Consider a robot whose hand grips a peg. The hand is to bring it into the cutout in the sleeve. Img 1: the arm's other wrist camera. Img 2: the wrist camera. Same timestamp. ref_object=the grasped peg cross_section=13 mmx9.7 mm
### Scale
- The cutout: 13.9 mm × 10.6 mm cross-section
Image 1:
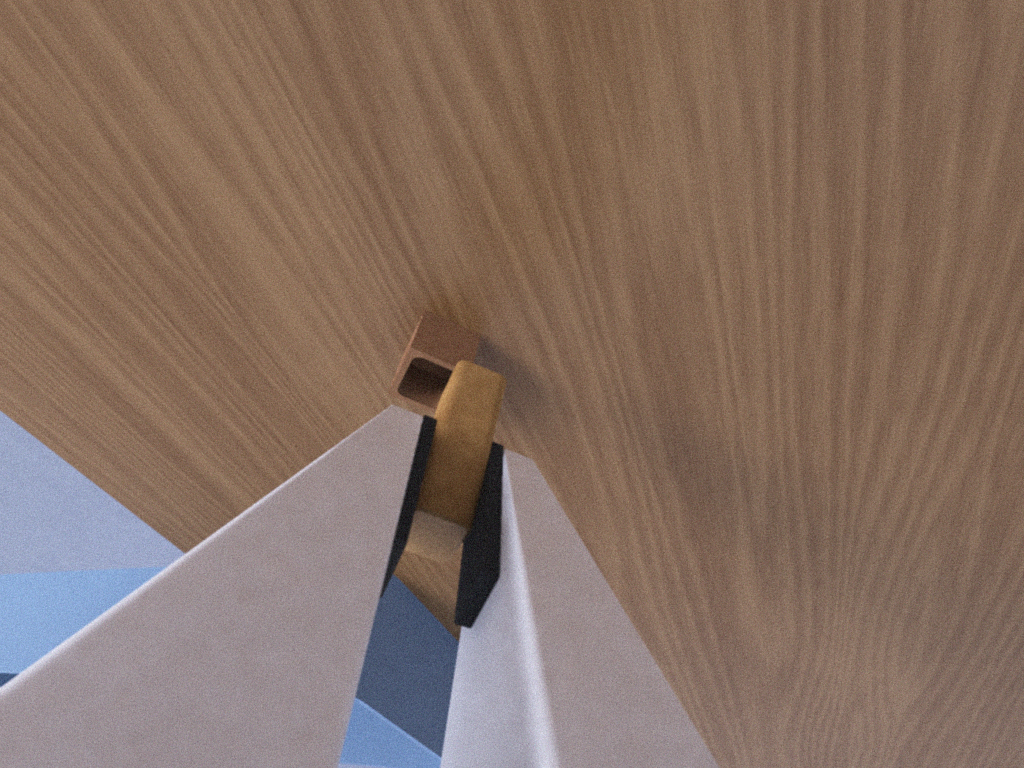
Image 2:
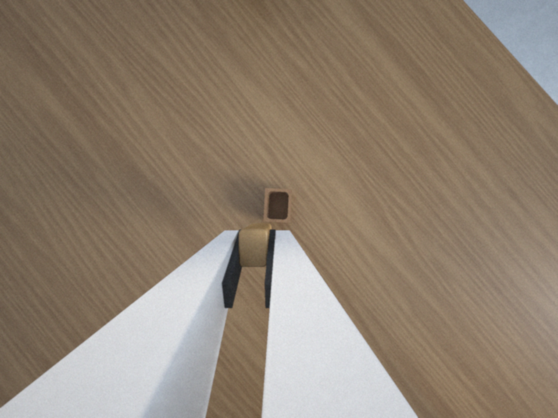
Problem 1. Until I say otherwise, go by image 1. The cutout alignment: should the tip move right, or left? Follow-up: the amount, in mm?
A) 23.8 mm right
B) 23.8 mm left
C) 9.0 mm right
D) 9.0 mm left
D
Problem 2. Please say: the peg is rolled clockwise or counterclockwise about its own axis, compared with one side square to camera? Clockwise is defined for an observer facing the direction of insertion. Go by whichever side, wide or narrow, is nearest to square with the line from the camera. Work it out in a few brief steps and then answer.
Across its tip, its midline runs from (451, 379) to (494, 396)
Square to the camera, that would run from (451, 381) to (495, 394)
So it's rolled about 9° clockwise
Answer: Clockwise
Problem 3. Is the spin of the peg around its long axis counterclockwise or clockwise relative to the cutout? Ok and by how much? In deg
Counterclockwise, 3 deg
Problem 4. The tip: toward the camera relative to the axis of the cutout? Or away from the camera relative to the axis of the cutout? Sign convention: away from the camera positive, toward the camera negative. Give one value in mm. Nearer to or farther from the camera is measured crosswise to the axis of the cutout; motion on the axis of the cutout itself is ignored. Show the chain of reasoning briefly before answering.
Tip at (473, 388), cutout at (427, 384)
Gap along the axis ≈ 9.9 mm
Pushed straight in, it lands at (482, 352)
Its miss has a component of 46.3 px toward the camera
Scale that way ≈ 3.31 px/mm
Offset = 46.3 / 3.31 = 14.0 mm
Answer: -14.0
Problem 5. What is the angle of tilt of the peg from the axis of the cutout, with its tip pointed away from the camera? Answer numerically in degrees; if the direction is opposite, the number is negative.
2
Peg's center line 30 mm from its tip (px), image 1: (434, 523)
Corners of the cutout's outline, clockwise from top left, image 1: (414, 354), (461, 374), (439, 411), (395, 393)
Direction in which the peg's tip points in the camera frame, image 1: [0.16, -0.69, 0.71]
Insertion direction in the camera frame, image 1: [0.15, -0.71, 0.68]
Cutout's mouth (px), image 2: (277, 205)
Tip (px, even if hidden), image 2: (260, 237)
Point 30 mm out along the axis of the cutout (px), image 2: (274, 203)
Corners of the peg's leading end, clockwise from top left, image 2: (251, 224), (270, 224), (270, 250), (251, 250)
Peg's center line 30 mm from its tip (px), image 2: (253, 247)
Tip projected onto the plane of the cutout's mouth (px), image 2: (263, 235)
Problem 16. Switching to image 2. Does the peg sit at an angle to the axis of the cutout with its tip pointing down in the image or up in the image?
Up
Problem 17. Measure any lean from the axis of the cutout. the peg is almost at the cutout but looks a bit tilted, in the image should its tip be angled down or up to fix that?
its tip should be angled down.
